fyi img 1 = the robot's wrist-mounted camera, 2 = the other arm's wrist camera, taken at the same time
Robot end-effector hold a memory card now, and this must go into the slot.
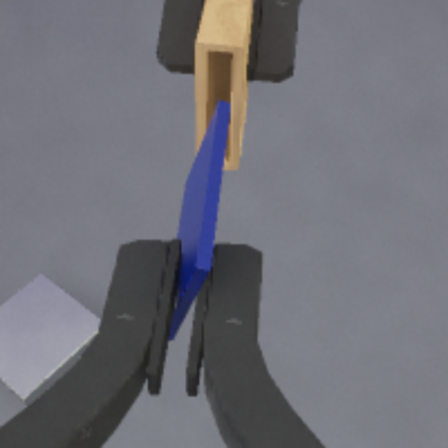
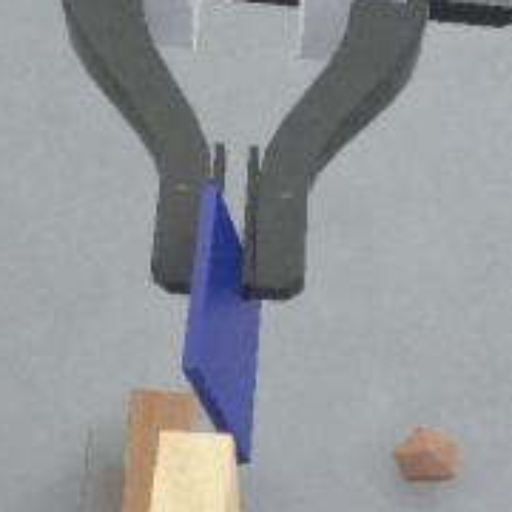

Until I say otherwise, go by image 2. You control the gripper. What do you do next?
Tilt the memory card's back end 7° nearer to the camera, pivoting on its leading end. Turn it 15° anticlockwise, as seen from its back end. Shift the memory card 0.9 mm to the left. Then guide it straight in.

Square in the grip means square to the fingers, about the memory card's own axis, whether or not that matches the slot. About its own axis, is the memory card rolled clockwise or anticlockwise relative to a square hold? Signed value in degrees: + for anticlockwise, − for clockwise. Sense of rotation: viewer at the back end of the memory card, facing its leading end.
-16
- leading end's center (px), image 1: [207, 144]
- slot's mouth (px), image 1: [218, 111]
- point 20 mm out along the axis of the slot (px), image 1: [204, 189]
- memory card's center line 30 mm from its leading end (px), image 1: [185, 295]
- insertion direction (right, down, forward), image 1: [0.01, -0.69, 0.73]
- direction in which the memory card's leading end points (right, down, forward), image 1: [0.01, -0.77, 0.64]
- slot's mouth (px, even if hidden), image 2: [204, 482]
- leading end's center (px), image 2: [218, 420]
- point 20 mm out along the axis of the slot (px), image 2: [218, 348]
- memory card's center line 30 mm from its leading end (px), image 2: [233, 253]
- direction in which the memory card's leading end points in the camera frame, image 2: [0.02, 0.84, -0.54]
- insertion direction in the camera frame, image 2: [-0.01, 0.90, -0.44]
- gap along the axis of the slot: 9.0 mm
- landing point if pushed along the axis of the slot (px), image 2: [211, 483]
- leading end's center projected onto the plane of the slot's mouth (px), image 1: [213, 111]

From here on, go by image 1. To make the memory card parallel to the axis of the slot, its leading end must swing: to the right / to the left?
right
